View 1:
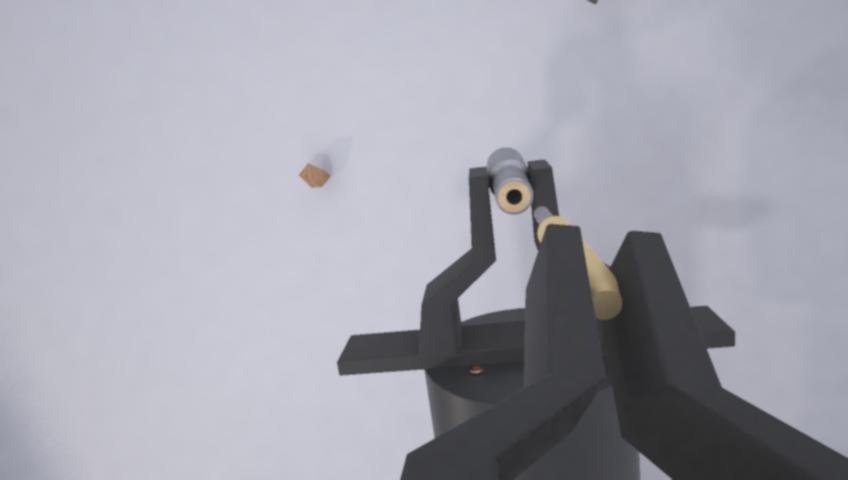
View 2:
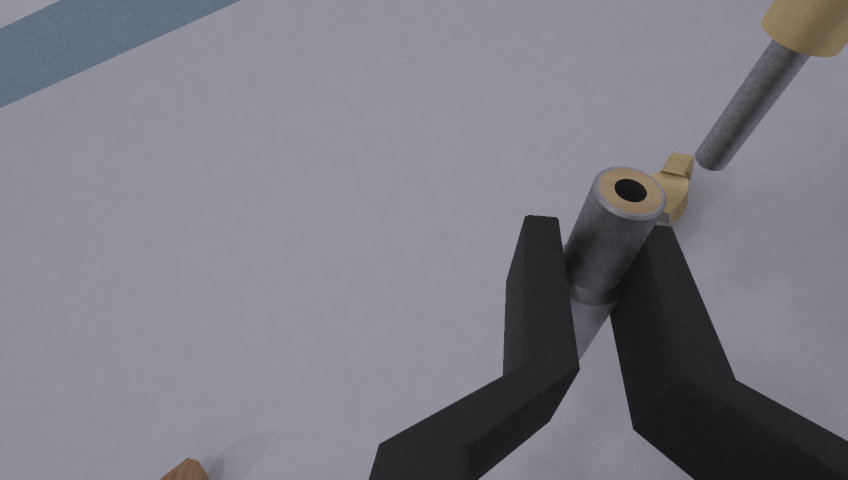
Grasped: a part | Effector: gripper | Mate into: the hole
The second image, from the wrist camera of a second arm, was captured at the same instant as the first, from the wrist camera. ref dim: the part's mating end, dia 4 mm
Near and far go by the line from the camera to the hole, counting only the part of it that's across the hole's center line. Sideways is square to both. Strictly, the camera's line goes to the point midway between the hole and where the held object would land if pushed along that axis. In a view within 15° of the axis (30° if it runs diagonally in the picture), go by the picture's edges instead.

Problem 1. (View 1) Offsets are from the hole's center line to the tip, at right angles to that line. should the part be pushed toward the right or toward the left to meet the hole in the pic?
toward the left
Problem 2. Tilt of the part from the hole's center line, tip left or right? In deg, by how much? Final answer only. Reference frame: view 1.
Left, 4°
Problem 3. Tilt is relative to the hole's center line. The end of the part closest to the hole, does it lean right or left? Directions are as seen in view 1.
It leans left.
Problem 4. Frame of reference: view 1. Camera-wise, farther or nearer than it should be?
Farther
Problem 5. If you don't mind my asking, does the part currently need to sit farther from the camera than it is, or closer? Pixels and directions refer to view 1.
closer
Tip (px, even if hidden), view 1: (541, 213)
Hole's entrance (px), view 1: (514, 196)
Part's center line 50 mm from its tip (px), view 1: (591, 284)
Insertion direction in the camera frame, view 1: [0.09, -0.32, 0.94]
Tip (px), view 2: (707, 163)
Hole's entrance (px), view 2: (630, 190)
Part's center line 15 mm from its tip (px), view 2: (781, 60)
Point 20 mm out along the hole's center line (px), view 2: (692, 71)
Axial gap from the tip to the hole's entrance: 9.0 mm
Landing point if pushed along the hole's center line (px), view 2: (677, 209)
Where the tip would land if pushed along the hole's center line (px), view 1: (537, 204)
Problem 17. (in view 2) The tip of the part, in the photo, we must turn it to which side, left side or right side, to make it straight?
right
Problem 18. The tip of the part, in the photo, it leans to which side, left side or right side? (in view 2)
left
